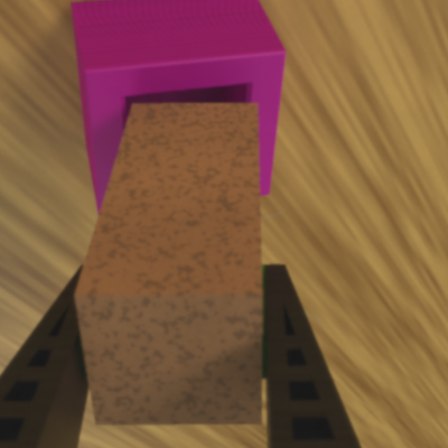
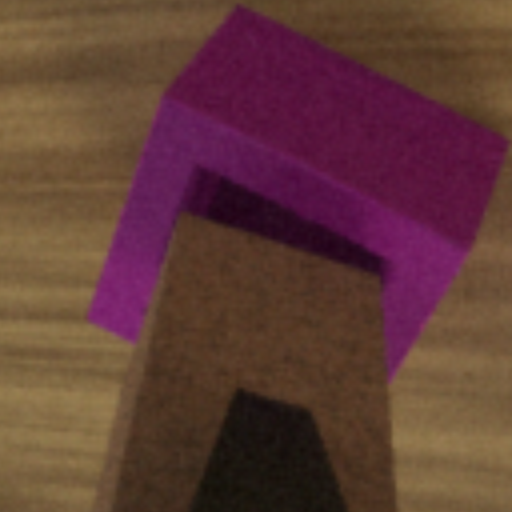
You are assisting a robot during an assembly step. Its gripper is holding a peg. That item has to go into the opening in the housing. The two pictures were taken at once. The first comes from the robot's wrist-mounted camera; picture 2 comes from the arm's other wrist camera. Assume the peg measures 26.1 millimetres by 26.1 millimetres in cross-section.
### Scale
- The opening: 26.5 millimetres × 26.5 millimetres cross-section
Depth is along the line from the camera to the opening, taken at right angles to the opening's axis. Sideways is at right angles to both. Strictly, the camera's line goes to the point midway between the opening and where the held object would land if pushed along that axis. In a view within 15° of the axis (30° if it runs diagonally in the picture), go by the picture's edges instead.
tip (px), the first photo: (197, 158)
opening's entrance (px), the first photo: (187, 140)
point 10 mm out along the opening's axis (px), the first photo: (197, 169)
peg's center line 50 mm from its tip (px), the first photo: (180, 310)
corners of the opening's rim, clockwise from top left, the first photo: (125, 99), (248, 86), (241, 176), (130, 191)
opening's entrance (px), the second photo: (261, 288)
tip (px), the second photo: (248, 330)
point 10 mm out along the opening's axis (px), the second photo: (235, 335)
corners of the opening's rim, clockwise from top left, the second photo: (199, 170), (388, 265), (316, 396), (146, 310)
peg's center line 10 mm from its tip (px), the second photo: (243, 371)
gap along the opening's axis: 7.4 mm
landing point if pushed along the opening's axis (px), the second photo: (266, 296)
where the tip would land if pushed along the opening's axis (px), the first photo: (190, 136)

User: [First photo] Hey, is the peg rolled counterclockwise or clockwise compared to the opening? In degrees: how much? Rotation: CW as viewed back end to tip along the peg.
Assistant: counterclockwise, 2.5 degrees

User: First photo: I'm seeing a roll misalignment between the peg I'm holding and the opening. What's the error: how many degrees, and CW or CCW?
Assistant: 2.5° CCW

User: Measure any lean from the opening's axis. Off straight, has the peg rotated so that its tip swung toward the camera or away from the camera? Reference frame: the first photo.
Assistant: Away from the camera

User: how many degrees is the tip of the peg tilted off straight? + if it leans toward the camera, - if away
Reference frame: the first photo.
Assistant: -15.7°

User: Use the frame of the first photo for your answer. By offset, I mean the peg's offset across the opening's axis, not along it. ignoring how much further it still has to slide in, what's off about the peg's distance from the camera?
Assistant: it's too close

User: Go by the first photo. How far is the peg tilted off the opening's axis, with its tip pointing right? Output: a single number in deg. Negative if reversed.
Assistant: 12.1

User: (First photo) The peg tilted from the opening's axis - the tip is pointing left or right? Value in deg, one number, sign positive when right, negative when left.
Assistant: 12.1
